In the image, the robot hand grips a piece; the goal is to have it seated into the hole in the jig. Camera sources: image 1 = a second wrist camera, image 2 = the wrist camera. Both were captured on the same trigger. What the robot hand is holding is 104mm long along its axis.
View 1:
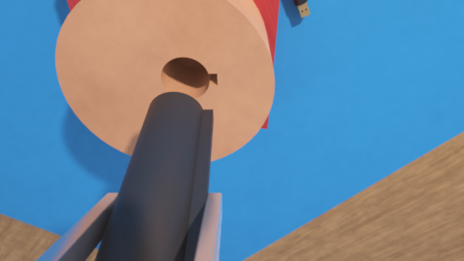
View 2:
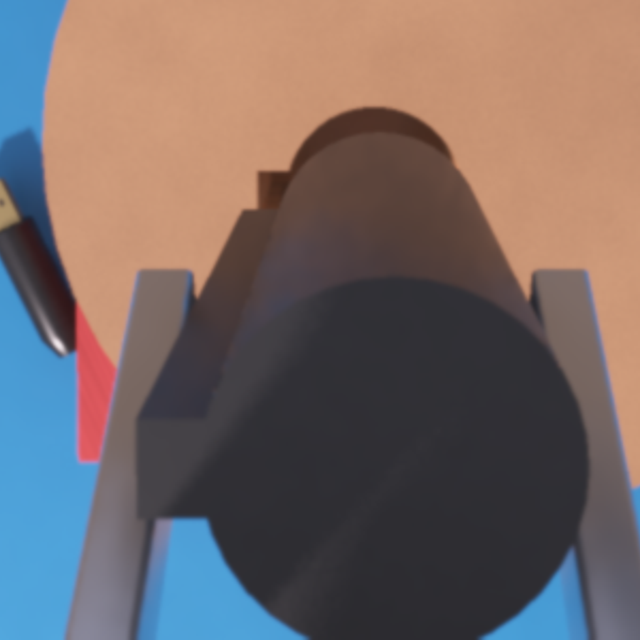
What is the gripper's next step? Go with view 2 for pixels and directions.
It's lined up and straight, so guide it straight in.
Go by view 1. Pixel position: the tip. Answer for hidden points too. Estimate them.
x=176, y=115
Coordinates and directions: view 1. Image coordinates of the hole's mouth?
x=185, y=79
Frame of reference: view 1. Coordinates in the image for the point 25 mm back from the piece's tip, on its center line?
x=170, y=143
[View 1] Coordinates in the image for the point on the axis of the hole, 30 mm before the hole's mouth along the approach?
x=179, y=104
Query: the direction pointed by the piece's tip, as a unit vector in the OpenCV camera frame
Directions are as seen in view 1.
[0.00, -0.63, 0.77]
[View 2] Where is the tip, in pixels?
x=379, y=235
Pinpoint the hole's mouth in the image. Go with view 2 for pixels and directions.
x=374, y=195
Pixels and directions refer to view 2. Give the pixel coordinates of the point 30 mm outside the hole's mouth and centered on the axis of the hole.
x=377, y=222
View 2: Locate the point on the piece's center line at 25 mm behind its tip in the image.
x=381, y=268
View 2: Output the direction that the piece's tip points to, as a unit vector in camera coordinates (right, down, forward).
[0.00, -0.07, 1.00]
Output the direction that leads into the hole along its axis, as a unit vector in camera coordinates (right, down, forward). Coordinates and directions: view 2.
[-0.01, -0.06, 1.00]
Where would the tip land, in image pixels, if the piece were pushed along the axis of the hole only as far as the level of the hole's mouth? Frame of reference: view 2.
x=374, y=195
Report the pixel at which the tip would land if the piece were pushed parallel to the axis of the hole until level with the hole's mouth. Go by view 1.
x=185, y=79
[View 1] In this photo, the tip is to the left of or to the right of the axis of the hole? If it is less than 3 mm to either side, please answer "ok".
ok
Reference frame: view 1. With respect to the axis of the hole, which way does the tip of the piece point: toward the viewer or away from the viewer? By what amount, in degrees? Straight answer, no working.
0°
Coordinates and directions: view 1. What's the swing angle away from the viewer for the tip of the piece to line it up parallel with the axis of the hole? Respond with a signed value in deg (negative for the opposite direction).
0
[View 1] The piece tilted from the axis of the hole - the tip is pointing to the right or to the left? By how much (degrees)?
0°
